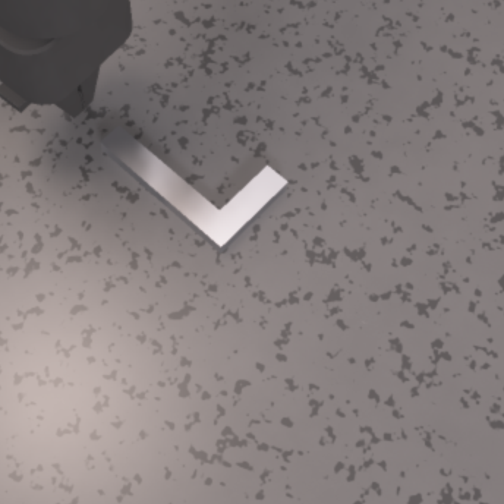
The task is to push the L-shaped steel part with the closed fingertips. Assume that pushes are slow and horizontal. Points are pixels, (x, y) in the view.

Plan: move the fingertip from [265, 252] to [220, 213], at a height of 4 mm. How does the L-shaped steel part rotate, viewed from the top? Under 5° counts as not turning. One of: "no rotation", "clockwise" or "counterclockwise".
no rotation
